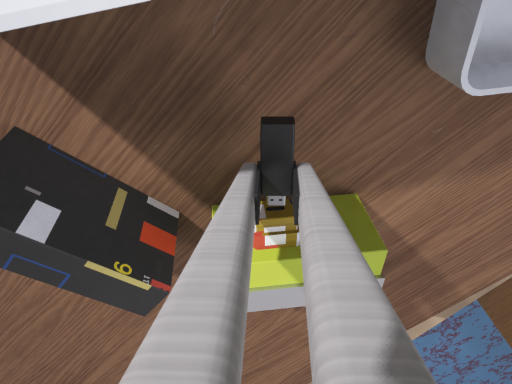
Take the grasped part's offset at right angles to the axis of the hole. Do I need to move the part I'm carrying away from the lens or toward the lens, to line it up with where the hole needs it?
I need to move it away from the lens.

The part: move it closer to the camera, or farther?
Farther

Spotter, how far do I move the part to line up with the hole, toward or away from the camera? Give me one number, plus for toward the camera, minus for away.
-2.7 mm

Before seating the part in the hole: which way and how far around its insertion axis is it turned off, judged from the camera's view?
clockwise 9°

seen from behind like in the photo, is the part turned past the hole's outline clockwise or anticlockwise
clockwise
